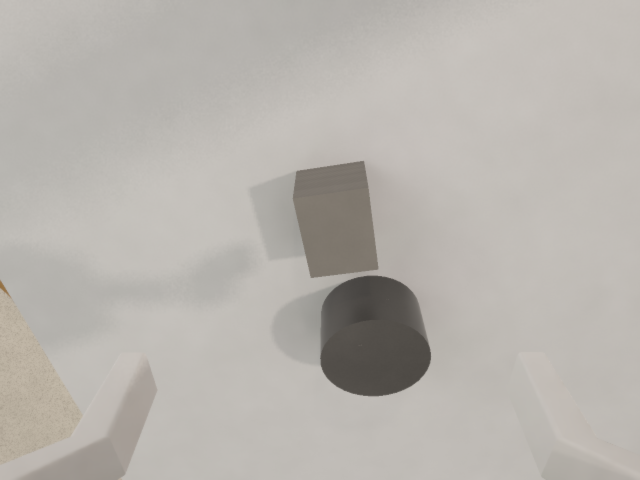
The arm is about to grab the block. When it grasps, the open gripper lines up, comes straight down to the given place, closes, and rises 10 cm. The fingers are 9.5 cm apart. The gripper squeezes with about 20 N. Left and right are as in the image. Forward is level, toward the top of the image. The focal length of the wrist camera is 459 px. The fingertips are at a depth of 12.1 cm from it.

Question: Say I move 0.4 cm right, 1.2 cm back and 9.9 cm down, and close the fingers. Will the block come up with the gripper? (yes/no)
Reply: yes
